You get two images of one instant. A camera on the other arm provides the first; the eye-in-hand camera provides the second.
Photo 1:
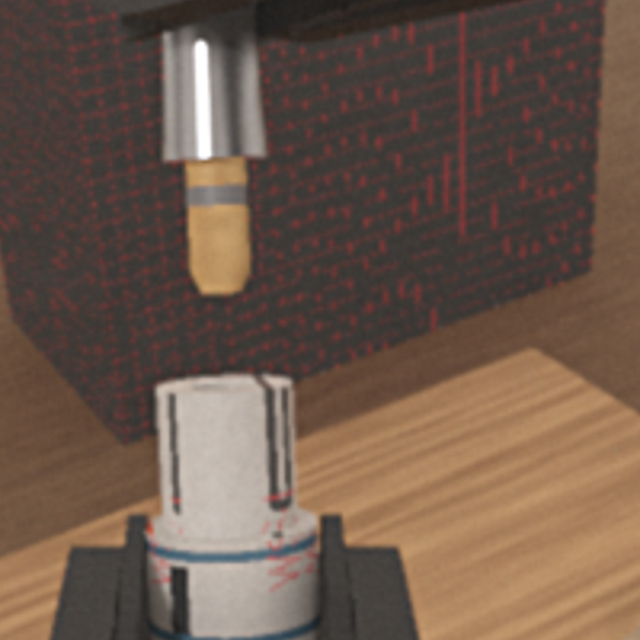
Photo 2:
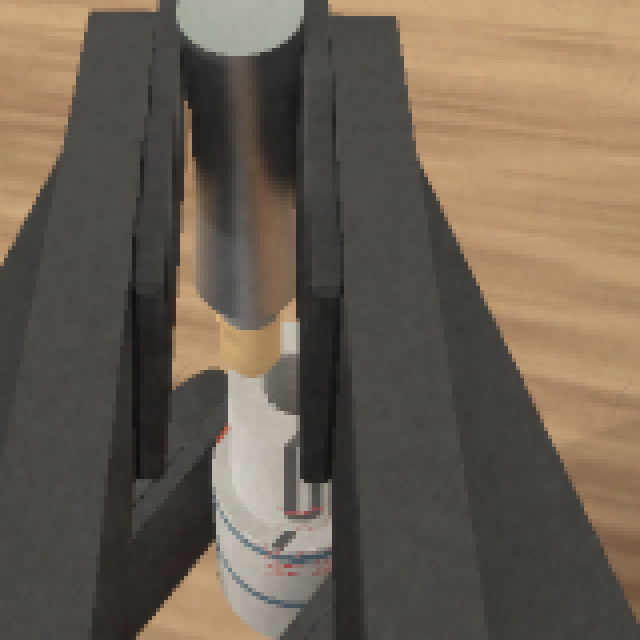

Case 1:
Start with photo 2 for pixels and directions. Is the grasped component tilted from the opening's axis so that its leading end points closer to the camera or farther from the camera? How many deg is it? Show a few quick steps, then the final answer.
Leading end at [251, 360]
30 mm back along its center line: [241, 57]
If it were straight, that would be at [241, 57]
The difference has a component of 0.0 px farther from the camera
At about 12.1 px/mm, that's 0.0 / 12.1 = 0.0 mm
Its rear end leans asin(0.0 / 30) = 0° that way
So: 0 degrees
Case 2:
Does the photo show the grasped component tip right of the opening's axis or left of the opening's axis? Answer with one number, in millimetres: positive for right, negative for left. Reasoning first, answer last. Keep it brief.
Leading end at [251, 360], opening at [296, 382]
Gap along the axis ≈ 7.5 mm
Pushed straight in, it lands at [253, 423]
Its miss has a component of 43.9 px left
Scale that way ≈ 13.41 px/mm
Offset = 43.9 / 13.41 = 3.3 mm
So: -3.3
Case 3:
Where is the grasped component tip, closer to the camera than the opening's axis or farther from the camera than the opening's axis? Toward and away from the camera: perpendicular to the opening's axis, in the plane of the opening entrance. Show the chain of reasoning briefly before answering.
Photo 2: leading end at [251, 360], opening at [296, 382]
Photo 1: leading end at [221, 291], opening at [224, 384]
Let g be the gap along the axis, d the offset away from photo 2's camera, and s the offset to the right in photo 2
s ≈ -3.3 mm
In photo 2 it looks 1.5 mm out along the axis: 0.56 g + 0.83 d + 0.02 s = 1.5
In photo 1 it looks 6.9 mm out along the axis: 0.99 g + 0.09 d + 0.09 s = 6.9
Solving: g = 7.6 mm, d = -3.2 mm
So: Closer
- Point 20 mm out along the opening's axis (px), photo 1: [212, 128]
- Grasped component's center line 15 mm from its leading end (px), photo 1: [212, 89]
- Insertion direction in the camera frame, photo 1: [0.05, 1.00, 0.04]
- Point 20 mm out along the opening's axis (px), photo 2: [295, 204]
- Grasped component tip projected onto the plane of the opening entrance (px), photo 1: [226, 392]
